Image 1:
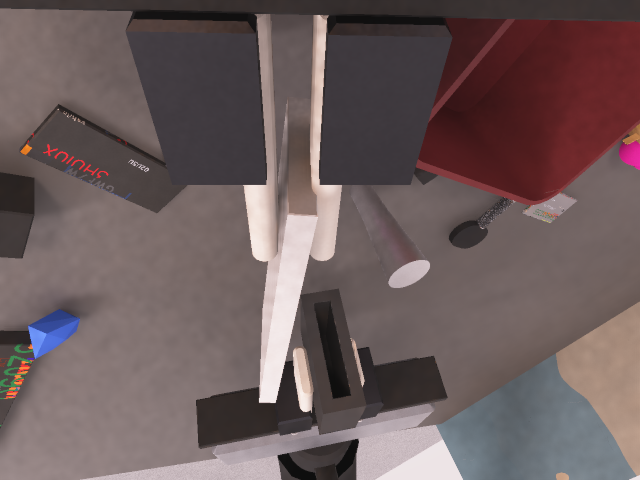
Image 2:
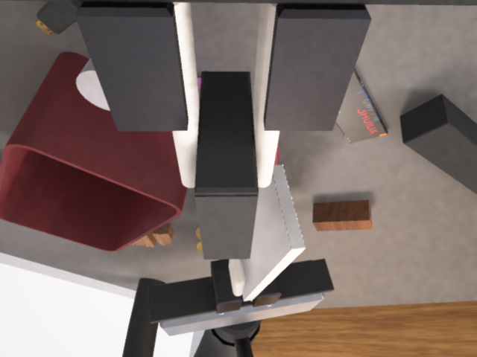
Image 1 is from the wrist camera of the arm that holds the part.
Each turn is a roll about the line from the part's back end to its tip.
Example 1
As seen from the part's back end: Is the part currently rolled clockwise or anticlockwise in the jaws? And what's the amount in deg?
0°
